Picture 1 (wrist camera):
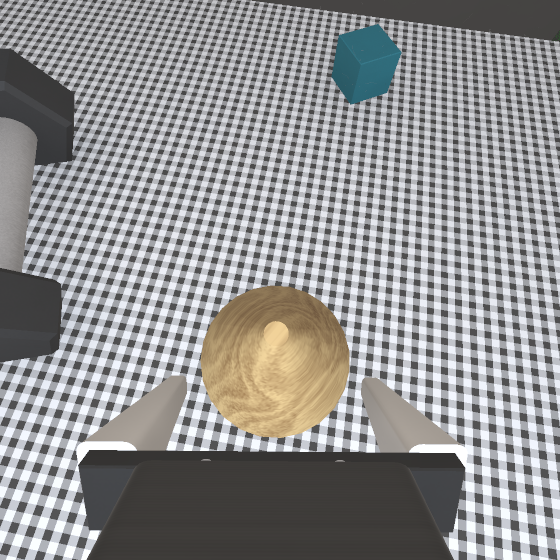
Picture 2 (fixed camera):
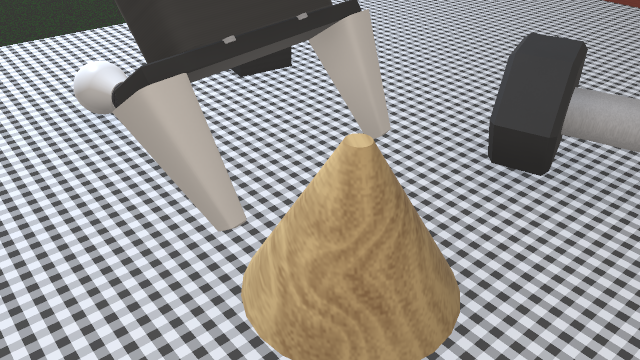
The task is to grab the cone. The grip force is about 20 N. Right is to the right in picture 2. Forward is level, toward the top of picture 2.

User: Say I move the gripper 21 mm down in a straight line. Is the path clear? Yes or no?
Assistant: Yes
